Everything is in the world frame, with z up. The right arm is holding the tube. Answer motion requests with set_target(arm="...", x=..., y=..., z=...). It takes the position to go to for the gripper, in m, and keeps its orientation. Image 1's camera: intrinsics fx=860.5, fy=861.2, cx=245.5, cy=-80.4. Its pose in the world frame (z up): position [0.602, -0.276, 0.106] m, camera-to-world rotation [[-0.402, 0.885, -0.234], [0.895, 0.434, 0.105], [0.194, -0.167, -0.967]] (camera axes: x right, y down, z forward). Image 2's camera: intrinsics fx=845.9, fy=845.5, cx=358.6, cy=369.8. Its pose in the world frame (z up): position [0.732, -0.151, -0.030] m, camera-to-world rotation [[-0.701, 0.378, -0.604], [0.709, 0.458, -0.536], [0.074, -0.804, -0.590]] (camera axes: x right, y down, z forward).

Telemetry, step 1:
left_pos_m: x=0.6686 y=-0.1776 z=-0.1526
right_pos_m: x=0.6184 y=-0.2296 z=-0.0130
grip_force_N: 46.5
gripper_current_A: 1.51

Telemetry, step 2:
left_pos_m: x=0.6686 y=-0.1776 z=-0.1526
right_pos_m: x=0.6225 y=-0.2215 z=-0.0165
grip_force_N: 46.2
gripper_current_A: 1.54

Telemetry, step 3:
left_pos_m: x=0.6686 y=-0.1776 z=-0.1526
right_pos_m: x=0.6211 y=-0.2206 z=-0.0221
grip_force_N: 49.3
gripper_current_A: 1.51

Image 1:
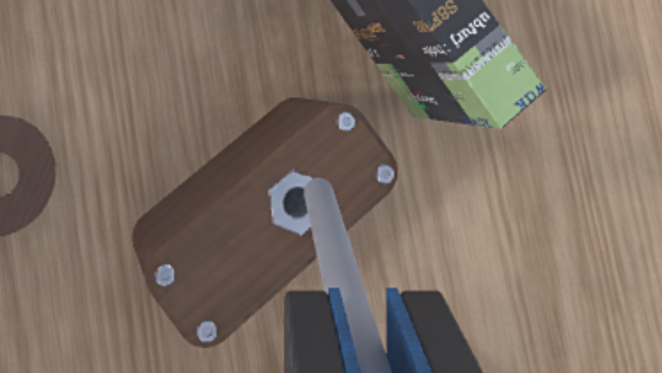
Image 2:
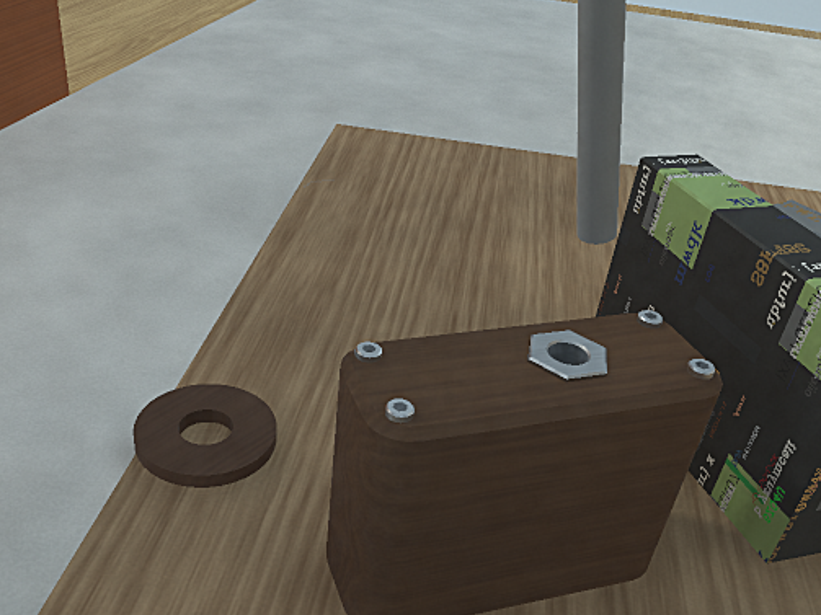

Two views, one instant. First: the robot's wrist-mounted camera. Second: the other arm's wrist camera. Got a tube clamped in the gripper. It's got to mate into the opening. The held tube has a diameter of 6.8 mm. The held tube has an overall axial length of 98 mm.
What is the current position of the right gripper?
x=0.6211 y=-0.2206 z=-0.0221
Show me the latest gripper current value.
1.51 A
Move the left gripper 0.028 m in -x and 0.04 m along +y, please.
set_target(arm="left", x=0.6406, y=-0.1376, z=-0.1526)
